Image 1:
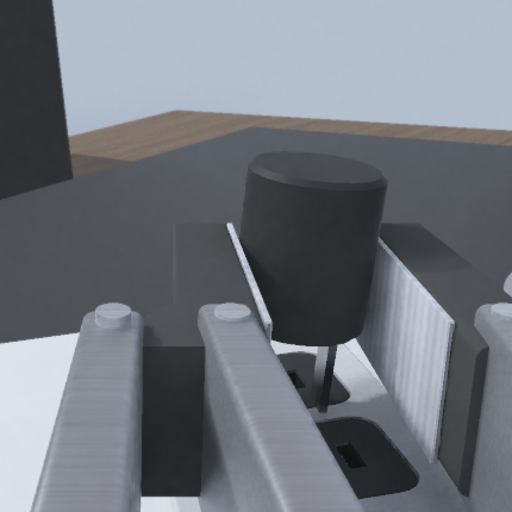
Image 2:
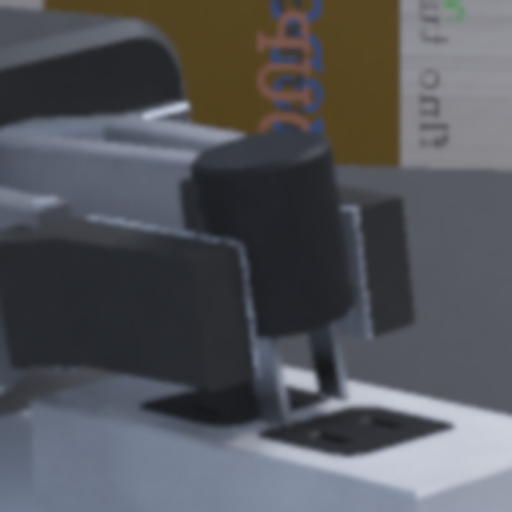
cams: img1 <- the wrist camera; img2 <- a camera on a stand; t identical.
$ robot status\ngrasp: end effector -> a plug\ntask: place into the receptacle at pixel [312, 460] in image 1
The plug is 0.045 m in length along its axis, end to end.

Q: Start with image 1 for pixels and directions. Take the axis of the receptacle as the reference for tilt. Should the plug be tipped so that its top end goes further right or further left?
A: left

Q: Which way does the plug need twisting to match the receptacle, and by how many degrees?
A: Counterclockwise, 7°

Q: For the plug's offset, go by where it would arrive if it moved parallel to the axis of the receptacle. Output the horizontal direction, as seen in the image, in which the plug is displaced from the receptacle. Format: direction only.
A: left

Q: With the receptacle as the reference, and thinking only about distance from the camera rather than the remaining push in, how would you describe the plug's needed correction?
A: Closer to the camera
